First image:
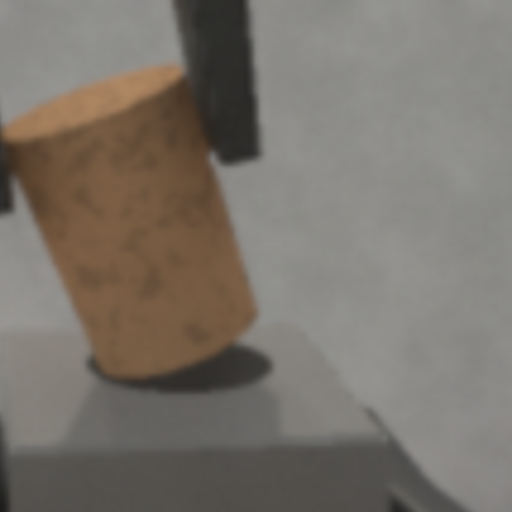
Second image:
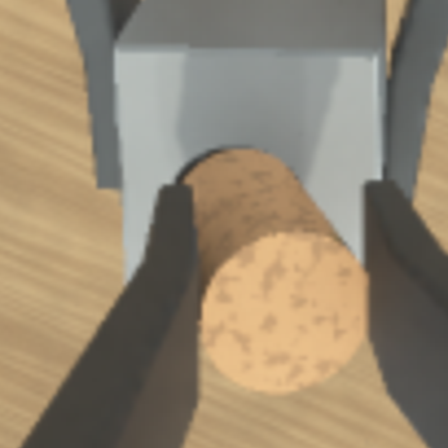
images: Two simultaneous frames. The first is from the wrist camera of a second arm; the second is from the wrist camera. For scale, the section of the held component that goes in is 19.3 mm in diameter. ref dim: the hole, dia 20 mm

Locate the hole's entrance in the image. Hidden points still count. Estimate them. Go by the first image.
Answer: (179, 363)
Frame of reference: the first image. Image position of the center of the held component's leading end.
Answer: (178, 336)
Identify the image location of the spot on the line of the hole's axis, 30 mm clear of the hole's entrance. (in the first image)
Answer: (180, 88)
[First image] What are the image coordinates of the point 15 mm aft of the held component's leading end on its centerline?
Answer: (130, 208)
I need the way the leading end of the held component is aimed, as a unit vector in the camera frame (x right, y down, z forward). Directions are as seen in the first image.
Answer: [0.34, 0.93, 0.14]
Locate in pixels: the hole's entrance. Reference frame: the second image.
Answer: (238, 213)
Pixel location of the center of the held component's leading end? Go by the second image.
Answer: (237, 211)
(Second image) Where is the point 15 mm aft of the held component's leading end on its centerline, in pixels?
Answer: (263, 263)
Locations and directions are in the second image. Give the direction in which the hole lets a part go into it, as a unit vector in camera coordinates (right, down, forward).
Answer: [0.15, -0.24, 0.96]
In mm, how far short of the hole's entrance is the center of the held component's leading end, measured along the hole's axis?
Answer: 3.6 mm
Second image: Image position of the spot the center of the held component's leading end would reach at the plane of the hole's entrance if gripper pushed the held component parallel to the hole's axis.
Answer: (241, 198)
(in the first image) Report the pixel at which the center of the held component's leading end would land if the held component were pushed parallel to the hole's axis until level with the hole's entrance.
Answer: (178, 369)
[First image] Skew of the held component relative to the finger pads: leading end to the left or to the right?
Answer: right
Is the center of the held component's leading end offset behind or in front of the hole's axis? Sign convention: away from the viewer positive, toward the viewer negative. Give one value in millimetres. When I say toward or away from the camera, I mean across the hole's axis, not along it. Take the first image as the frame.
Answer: -2.3
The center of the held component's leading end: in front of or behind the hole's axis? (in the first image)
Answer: in front
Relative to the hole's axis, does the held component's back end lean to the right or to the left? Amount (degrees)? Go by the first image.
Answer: 20° left
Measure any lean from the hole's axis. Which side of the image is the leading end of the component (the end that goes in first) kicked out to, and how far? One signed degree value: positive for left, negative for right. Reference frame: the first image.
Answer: -20°
